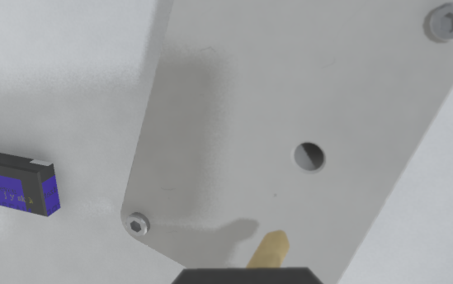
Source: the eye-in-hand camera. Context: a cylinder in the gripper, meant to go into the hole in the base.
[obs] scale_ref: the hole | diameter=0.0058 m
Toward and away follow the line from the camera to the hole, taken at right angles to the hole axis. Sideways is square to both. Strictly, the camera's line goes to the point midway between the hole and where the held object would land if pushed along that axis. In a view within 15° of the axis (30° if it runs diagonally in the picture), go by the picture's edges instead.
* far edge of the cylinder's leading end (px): [278, 239]

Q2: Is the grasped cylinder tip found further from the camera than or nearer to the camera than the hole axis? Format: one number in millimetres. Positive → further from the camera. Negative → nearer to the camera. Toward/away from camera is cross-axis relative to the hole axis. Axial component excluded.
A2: 10

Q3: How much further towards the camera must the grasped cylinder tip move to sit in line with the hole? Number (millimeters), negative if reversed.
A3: 10

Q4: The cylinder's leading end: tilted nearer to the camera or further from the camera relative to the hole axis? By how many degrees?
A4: 0 degrees
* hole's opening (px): [308, 157]
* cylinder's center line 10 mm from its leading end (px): [263, 267]
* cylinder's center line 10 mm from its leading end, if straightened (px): [262, 266]
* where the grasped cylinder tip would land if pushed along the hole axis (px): [298, 204]
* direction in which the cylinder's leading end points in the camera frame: [0.36, -0.40, 0.84]
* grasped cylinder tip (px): [280, 235]
